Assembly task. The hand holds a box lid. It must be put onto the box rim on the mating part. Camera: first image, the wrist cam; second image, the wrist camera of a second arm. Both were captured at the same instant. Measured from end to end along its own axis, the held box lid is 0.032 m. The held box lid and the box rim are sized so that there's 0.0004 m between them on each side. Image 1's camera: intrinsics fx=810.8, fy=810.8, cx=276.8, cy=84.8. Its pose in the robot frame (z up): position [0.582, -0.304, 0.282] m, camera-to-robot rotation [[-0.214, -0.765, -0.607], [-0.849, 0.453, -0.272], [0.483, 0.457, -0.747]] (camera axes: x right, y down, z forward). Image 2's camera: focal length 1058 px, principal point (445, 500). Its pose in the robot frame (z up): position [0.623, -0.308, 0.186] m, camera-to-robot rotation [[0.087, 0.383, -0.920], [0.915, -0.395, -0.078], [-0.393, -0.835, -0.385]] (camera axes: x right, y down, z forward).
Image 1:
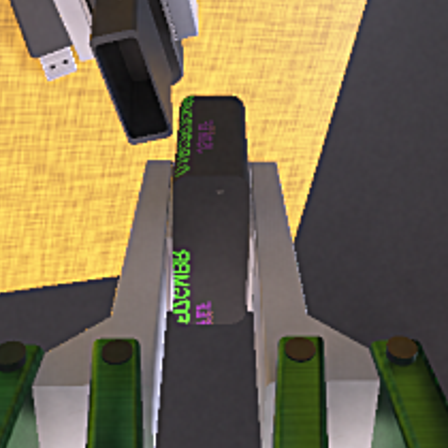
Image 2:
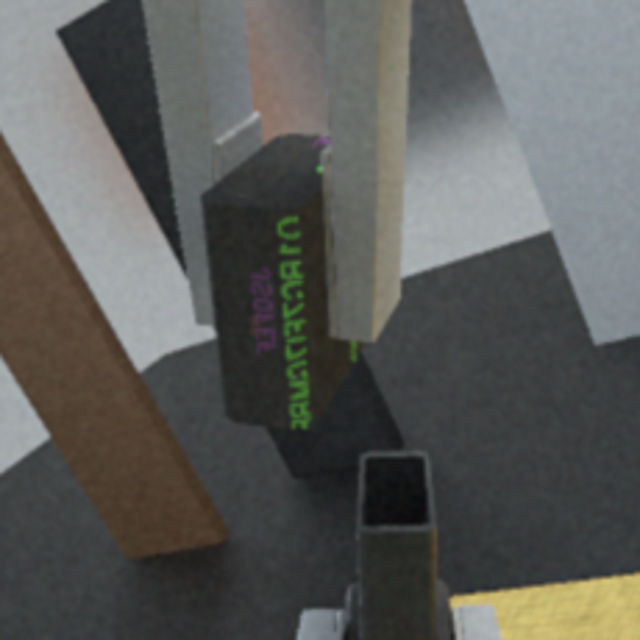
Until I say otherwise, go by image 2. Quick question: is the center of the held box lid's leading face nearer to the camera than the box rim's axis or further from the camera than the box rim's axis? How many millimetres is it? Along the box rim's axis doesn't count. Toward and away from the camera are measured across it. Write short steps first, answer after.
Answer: Image 2: leading end at (301, 374), box rim at (395, 488)
Image 1: leading end at (211, 163), box rim at (132, 90)
Let g be the gap along the axis, d the offset away from image 2's camera, and s the offset to the right in image 2
s ≈ -13.5 mm
In image 2 it looks 18.2 mm out along the axis: 0.93 g + 0.37 d + 0.02 s = 18.2
In image 1 it looks 15.7 mm out along the axis: 0.6 g + 0.74 d + 0.29 s = 15.7
Solving: g = 13.7 mm, d = 15.4 mm
Answer: 15.4 mm further
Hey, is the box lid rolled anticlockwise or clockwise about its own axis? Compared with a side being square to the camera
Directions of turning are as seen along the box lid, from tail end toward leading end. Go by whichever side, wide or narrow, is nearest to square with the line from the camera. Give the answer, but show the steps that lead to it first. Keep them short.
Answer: Across its leading end, its midline runs from (258, 369) to (344, 378)
Square to the camera, that would run from (255, 376) to (346, 372)
So it's rolled about 19° clockwise
Answer: clockwise
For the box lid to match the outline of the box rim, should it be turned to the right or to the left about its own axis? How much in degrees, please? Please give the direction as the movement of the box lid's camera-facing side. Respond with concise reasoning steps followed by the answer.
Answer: Across its leading end, its midline runs from (258, 369) to (344, 378)
Matched to the box rim, that would run from (256, 374) to (346, 373)
So it's rolled about 14° to the left
Answer: 14 degrees right
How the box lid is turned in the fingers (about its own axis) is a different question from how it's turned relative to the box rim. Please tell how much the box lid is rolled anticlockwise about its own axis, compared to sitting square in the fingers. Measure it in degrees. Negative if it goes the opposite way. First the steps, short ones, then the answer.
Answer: Across its leading end, its midline runs from (258, 369) to (344, 378)
Square in the fingers, that would run from (258, 369) to (344, 378)
So it's rolled about 0°
Answer: 0
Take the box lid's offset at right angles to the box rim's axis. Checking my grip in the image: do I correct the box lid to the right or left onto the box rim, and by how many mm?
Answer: Right, 13.5 mm
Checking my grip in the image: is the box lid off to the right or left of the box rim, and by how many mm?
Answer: Left, 13.5 mm
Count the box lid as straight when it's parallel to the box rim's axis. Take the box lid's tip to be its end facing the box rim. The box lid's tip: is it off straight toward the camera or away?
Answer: Away, by 11°.
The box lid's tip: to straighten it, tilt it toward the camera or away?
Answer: Toward, by 11°.
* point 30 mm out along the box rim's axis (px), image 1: (128, 181)
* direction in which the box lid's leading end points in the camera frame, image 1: [-0.07, -0.44, 0.89]
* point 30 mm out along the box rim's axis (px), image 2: (390, 287)
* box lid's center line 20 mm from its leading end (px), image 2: (293, 250)
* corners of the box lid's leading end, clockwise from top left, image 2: (292, 325), (372, 333), (311, 433), (217, 422)
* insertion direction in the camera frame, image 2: [0.01, 0.92, 0.39]
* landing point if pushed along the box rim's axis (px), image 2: (306, 456)
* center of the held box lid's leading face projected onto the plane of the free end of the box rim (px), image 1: (208, 124)
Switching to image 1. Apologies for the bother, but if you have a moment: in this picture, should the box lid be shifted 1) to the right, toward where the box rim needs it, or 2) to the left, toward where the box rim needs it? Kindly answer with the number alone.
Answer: 2
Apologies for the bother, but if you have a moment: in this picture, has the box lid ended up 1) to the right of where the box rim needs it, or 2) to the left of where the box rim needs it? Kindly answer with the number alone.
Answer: 1
